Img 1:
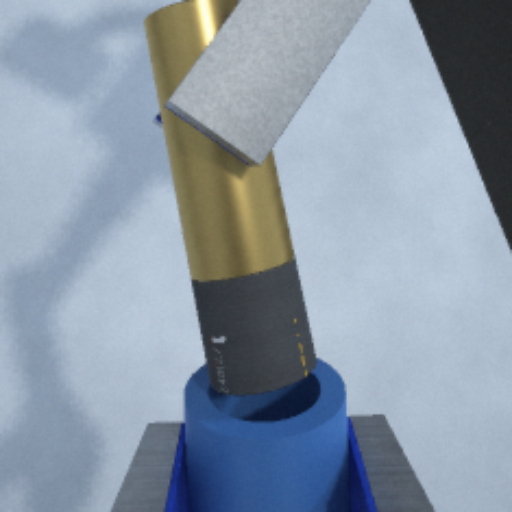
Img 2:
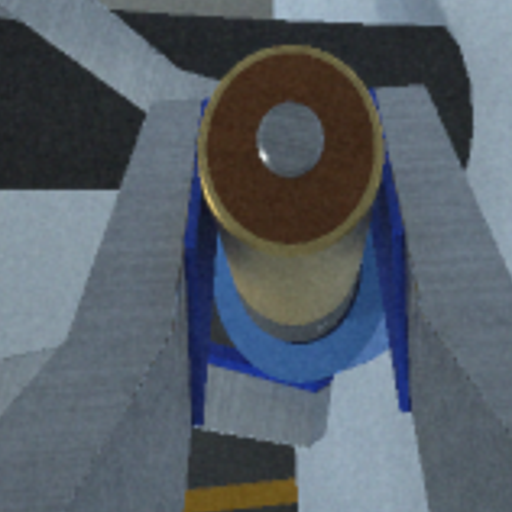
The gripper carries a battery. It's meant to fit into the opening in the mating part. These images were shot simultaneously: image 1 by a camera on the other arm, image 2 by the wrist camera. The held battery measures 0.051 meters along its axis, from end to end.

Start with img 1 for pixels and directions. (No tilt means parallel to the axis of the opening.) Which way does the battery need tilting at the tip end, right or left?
Left
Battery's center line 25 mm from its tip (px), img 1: [227, 185]
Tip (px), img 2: [295, 262]
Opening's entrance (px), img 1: [264, 387]
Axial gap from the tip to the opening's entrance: 2 mm

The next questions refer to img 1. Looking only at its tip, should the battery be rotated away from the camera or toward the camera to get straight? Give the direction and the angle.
Away from the camera, 9.9°

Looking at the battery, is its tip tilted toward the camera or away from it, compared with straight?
toward
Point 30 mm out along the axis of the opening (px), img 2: [233, 252]
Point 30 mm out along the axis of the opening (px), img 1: [254, 162]
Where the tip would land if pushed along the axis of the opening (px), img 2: [298, 263]
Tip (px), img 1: [264, 373]
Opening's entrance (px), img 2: [299, 262]
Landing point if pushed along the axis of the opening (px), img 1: [264, 388]
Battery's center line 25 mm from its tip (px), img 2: [293, 214]

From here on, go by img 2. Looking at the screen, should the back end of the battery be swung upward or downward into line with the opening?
downward

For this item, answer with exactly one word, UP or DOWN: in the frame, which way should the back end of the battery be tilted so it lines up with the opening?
DOWN
